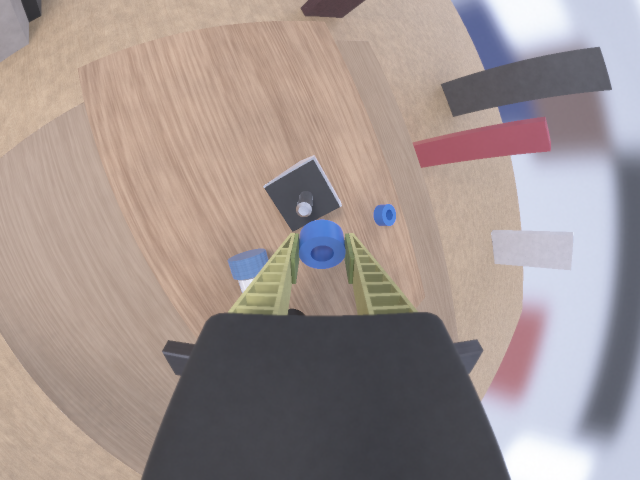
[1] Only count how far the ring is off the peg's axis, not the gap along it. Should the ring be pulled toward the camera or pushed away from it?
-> pulled
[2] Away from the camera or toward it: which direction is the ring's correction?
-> Toward the camera.
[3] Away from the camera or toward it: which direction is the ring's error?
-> Away from the camera.
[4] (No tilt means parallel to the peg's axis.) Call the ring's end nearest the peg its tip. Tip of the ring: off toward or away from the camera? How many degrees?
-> Toward, 17°
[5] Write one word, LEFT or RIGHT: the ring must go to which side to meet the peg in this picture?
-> LEFT
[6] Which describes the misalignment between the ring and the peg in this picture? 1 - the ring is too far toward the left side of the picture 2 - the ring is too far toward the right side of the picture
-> 2
